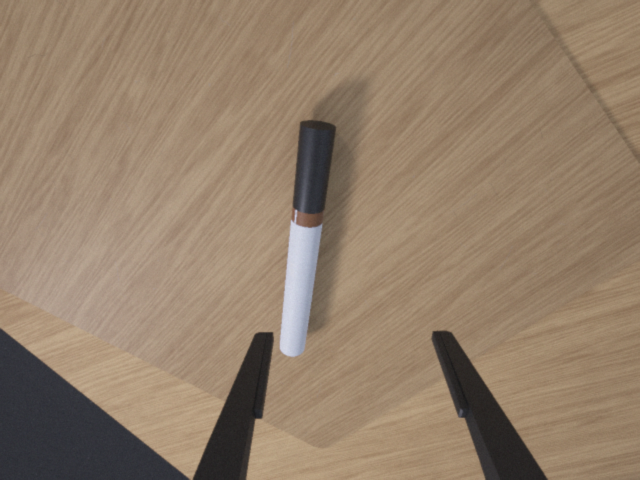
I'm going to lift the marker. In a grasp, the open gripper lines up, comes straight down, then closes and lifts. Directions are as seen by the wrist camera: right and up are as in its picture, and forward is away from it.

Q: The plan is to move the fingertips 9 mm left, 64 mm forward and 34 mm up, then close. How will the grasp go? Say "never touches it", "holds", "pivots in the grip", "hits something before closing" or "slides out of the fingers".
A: holds

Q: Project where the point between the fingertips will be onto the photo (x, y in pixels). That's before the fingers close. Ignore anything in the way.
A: [324, 238]

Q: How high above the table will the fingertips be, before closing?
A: 6 mm
